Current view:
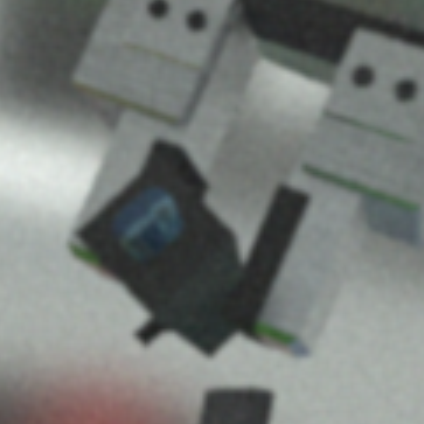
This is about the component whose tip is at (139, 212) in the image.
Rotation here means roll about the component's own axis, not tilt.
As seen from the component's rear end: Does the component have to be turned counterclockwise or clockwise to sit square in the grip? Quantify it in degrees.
clockwise, 23°
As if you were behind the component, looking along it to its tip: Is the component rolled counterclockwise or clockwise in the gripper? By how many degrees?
counterclockwise, 23°
